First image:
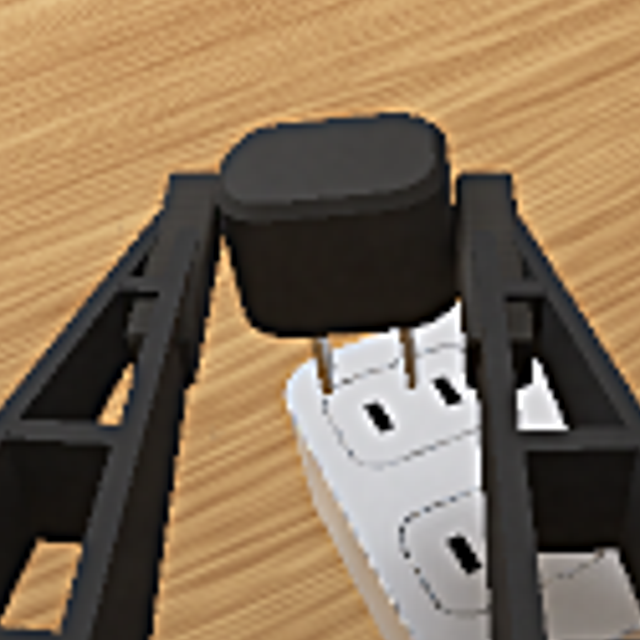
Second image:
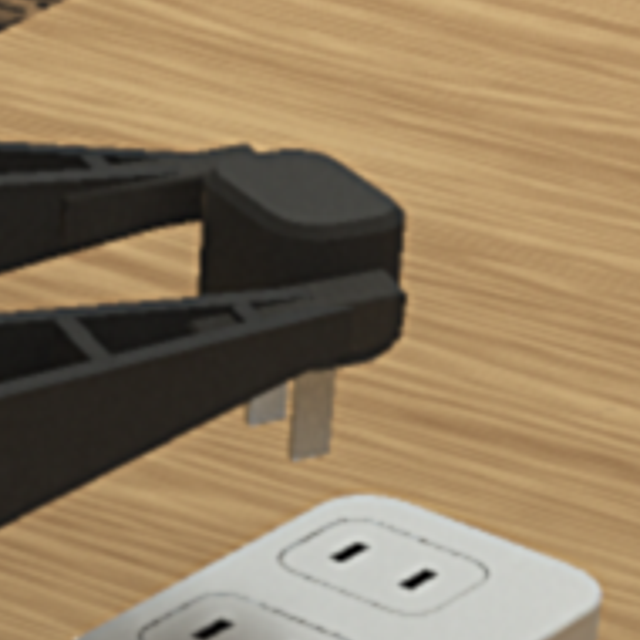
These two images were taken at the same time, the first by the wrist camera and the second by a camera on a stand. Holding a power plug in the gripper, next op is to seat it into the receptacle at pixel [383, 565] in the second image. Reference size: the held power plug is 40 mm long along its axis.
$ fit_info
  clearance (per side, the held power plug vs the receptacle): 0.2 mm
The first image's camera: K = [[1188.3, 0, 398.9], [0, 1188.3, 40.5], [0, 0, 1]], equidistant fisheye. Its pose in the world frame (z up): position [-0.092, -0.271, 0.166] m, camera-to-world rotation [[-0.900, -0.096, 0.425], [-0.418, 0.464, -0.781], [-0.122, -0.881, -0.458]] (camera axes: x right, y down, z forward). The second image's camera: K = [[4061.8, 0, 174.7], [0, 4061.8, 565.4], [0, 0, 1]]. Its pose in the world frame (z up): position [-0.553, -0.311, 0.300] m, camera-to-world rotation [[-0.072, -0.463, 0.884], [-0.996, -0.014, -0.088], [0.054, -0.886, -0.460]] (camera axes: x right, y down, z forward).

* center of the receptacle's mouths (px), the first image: (413, 403)
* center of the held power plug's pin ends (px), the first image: (371, 378)
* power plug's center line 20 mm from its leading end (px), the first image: (351, 275)
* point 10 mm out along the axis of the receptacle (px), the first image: (406, 361)
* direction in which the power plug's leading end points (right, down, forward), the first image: [0.12, 0.88, 0.46]
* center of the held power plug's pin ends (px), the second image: (286, 439)
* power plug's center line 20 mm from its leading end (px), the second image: (295, 314)
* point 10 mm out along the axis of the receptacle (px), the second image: (388, 506)
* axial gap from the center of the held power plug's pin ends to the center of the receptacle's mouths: 22 mm
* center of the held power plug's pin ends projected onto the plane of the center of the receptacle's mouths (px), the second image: (276, 574)
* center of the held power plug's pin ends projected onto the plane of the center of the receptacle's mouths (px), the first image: (390, 476)

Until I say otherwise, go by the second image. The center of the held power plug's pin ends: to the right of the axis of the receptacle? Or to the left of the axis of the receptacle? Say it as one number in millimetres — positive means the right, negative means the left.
-16

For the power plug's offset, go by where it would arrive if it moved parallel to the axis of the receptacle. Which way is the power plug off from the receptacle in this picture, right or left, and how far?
Left, 16 mm

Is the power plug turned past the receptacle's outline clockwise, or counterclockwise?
clockwise

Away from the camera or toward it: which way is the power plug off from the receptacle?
toward

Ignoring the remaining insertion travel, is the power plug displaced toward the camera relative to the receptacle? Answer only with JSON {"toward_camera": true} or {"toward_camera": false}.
{"toward_camera": true}

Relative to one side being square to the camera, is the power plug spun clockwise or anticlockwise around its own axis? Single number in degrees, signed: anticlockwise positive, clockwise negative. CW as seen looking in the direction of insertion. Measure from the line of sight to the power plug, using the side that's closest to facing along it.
32

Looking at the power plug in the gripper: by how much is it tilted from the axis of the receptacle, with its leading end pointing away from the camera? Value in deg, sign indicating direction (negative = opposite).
0

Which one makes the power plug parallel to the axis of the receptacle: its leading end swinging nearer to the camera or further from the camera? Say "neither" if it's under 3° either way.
neither
